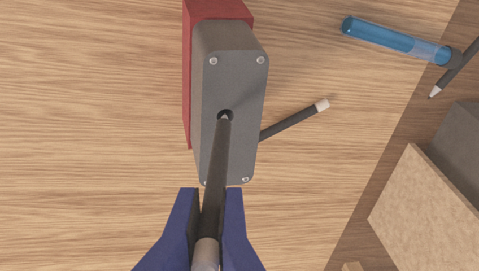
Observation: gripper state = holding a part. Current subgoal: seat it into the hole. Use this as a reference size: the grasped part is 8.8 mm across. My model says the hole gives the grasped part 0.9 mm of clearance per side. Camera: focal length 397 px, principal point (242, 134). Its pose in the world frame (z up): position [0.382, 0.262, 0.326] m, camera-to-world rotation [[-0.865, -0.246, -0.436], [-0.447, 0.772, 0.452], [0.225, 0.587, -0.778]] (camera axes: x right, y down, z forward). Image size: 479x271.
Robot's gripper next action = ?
Swing the part's tail end 10.8° to the right and 13.1° further from the camera, pivoting on its leading end. Move the part 2.6 mm further from the camera. Then push it straight in.
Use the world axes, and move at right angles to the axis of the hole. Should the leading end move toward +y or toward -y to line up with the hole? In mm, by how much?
+y, 2.1 mm
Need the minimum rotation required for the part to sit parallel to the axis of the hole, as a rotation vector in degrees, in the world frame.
[-2, -17, 0]
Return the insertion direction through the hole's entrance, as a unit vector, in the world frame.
[0.00, 0.00, -1.00]
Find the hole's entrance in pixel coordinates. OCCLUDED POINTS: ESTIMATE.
(225, 116)
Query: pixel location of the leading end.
(225, 114)
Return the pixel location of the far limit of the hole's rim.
(227, 123)
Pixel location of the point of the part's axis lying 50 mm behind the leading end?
(219, 158)
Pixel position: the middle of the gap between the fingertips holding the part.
(212, 211)
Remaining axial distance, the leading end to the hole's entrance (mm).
1.4 mm
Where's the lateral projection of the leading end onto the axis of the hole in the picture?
(225, 117)
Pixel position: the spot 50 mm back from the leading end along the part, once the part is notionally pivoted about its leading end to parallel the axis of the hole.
(244, 170)
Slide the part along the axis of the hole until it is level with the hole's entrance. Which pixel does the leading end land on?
(224, 112)
